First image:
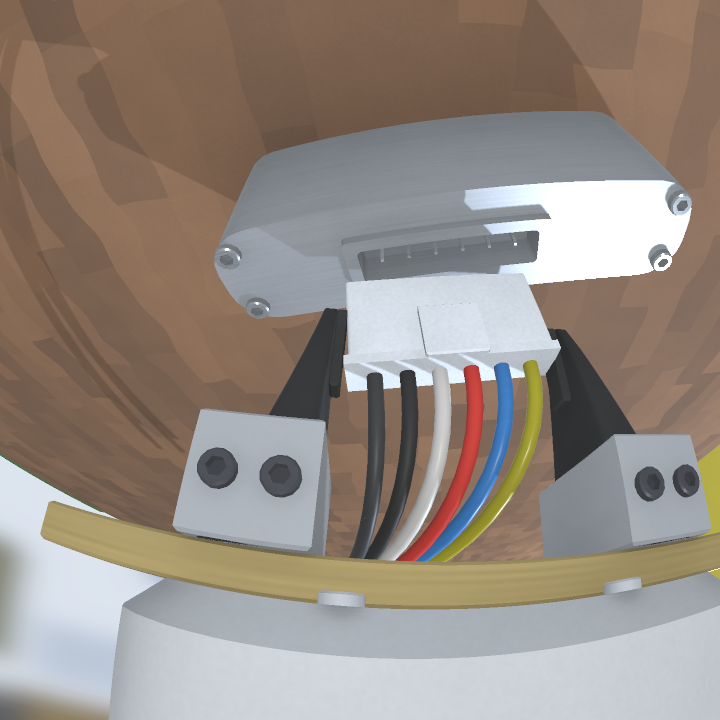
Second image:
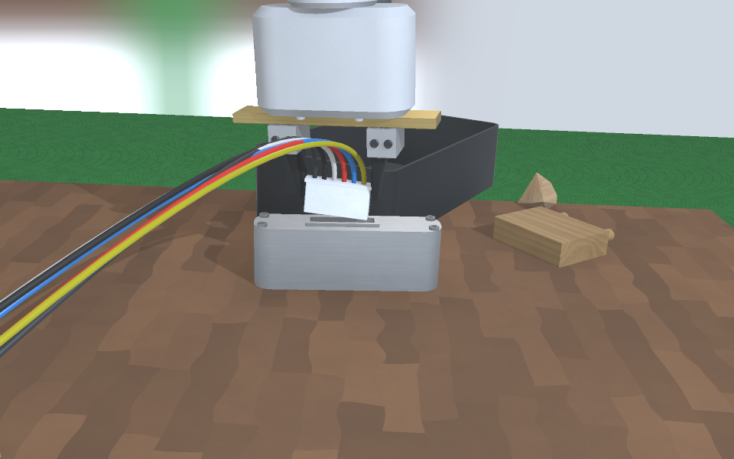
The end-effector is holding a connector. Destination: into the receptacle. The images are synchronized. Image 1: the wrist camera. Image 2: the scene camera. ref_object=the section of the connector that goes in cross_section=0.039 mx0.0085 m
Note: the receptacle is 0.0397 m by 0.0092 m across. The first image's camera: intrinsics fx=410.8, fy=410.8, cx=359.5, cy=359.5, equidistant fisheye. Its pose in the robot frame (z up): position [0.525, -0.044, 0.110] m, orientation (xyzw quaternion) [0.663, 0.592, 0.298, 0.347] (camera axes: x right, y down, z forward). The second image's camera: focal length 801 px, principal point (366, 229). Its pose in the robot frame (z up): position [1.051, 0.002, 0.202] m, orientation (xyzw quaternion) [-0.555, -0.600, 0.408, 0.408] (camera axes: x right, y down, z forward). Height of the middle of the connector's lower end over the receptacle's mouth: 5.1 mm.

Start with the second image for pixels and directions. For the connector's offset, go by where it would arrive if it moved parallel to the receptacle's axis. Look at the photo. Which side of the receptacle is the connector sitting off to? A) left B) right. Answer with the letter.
A
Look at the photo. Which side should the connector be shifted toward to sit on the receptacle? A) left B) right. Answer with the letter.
B
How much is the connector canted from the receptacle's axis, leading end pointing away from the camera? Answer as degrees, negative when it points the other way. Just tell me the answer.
-0.2
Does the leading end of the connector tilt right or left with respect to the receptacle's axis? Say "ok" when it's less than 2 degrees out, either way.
left
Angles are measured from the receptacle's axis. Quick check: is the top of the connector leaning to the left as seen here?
No.
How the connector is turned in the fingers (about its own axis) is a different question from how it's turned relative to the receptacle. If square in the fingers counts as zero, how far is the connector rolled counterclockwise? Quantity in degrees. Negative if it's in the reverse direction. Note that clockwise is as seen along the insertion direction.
5.6
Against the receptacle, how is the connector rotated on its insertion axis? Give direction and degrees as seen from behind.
Clockwise 9.3°
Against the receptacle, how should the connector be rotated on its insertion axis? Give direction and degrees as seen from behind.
Anticlockwise 9.3°
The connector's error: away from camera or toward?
Toward the camera.
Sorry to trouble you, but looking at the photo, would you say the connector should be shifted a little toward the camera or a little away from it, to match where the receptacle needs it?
away
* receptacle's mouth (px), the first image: (450, 255)
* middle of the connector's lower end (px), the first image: (436, 289)
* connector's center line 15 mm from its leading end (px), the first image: (449, 343)
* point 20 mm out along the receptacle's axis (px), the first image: (464, 325)
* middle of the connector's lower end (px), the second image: (336, 214)
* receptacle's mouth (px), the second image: (342, 219)
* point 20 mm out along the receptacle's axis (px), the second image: (343, 188)
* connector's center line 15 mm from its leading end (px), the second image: (338, 190)
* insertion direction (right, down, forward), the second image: [-0.04, 0.94, 0.34]
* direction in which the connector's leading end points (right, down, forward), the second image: [-0.10, 0.94, 0.33]
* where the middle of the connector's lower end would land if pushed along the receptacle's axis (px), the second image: (335, 222)
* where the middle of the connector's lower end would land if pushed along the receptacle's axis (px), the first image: (434, 274)
